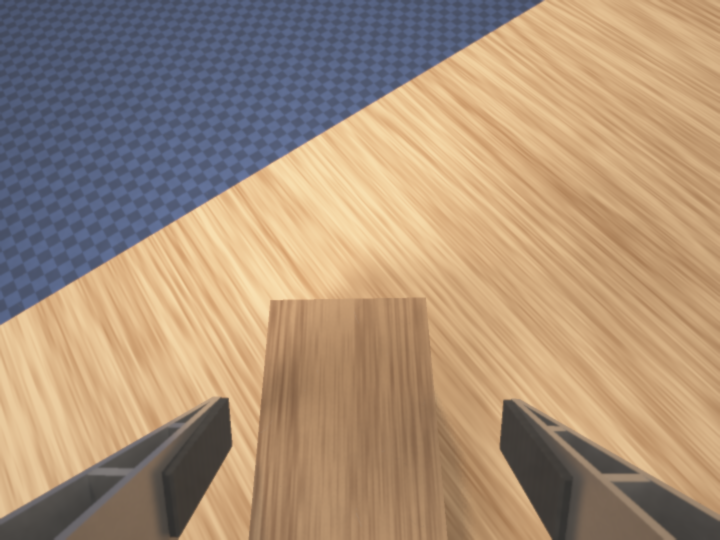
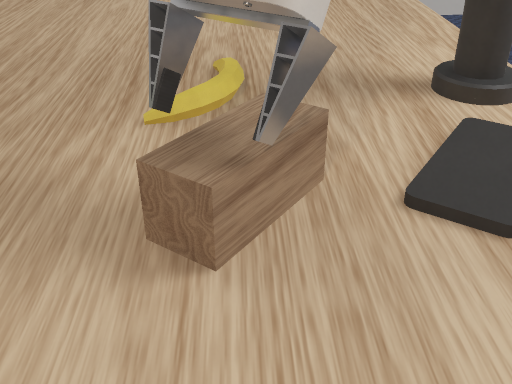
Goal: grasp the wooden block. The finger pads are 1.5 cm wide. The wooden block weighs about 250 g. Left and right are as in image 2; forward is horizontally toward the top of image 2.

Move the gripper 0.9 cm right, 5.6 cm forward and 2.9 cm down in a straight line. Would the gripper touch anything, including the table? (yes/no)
yes
